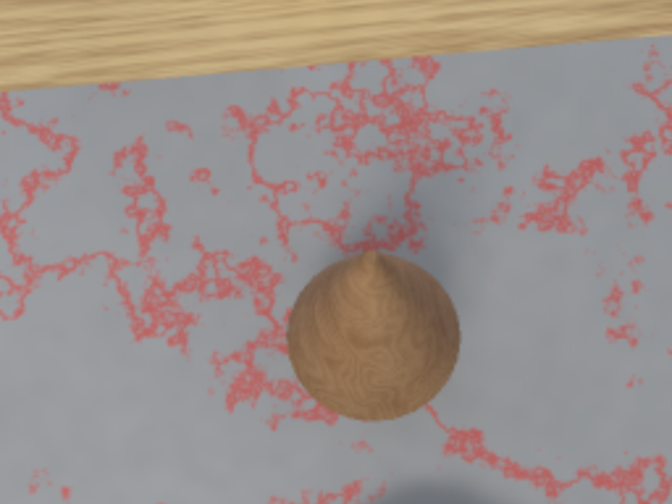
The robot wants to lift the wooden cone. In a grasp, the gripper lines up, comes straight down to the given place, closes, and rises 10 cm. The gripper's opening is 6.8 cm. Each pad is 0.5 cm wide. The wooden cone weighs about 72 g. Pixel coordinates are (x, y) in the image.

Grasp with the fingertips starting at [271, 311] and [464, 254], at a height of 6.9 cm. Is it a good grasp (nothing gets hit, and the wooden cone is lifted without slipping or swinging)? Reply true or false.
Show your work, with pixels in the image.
Way in: clear.
The fingers overlap it by 2.6 cm from their tips.
Width at the pads: 2.0 cm
Once gripped, the pads press on it about 20° from head-on.
Weight: about 72 g
Center of mass: [372, 318], 0.0 cm horizontally from the middle of where it's gripped
The pads can hold that.
Answer: true
